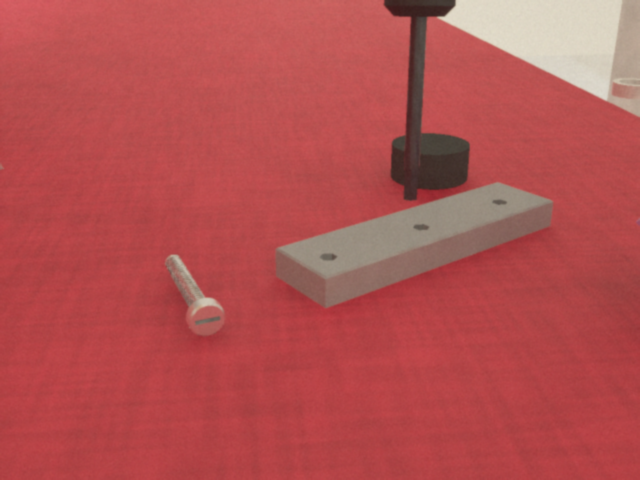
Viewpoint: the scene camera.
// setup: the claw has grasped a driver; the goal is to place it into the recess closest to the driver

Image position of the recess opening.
(421, 227)

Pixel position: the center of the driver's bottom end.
(410, 199)

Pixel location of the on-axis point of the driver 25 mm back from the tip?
(414, 117)

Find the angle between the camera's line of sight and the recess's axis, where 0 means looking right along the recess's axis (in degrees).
68

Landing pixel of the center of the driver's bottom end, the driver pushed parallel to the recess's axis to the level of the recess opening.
(408, 225)

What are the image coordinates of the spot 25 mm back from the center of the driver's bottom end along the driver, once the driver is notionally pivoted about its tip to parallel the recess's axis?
(413, 119)

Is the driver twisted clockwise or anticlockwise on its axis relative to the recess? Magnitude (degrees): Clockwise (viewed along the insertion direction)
Unclear from this view: somewhere between 9 degrees anticlockwise and 40 degrees anticlockwise. I'd look again from closer, or from another side.

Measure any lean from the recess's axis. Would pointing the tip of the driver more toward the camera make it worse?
Yes

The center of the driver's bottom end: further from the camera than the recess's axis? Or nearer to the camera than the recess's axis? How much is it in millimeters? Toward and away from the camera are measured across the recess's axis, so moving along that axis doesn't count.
1.2 mm further
